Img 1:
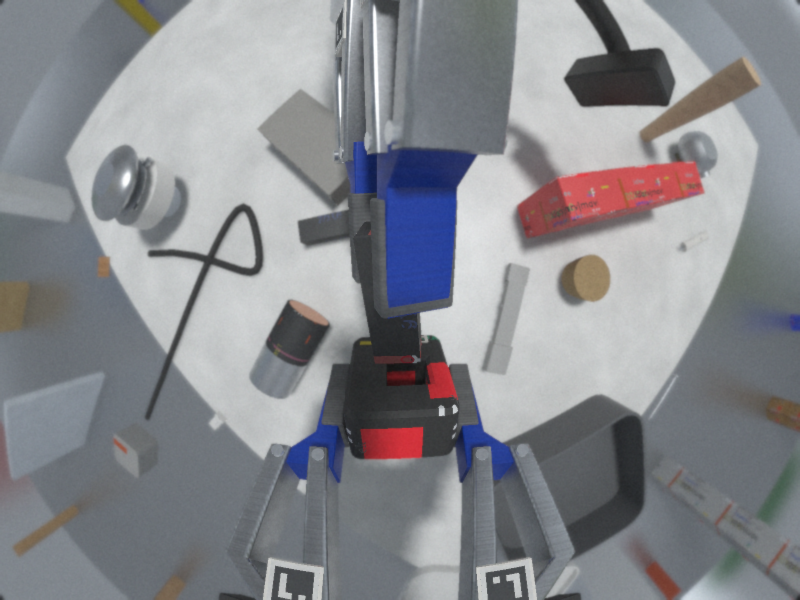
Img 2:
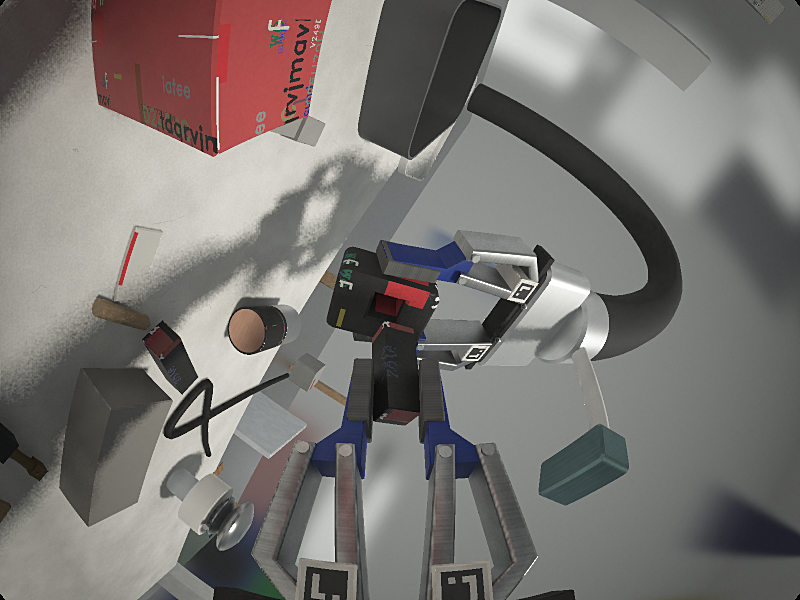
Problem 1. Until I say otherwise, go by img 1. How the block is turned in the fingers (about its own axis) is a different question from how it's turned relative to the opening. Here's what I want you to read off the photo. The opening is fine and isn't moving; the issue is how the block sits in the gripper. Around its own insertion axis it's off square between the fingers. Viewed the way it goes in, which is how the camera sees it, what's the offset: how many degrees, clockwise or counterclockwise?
26 degrees clockwise
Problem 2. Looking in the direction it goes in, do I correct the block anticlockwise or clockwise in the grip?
anticlockwise
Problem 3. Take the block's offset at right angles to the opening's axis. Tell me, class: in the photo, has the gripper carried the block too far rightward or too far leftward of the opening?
It has carried it too far leftward.
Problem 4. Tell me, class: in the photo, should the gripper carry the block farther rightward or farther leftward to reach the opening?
It should carry it farther rightward.
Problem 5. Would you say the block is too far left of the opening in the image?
Yes
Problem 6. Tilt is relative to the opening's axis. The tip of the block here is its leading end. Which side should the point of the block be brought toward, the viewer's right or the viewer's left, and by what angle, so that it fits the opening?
The viewer's left, 5°
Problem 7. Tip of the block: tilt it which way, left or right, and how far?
5° to the left
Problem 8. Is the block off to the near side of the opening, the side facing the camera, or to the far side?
near
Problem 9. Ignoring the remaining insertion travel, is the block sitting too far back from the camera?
No.
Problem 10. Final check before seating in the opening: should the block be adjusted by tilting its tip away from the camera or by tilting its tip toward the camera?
It should be adjusted by tilting its tip 6° toward the camera.
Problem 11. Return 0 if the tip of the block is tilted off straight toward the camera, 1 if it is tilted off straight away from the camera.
1
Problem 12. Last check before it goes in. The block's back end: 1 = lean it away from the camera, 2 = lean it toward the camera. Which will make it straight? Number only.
1
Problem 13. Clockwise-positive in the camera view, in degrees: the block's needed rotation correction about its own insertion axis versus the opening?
-7°
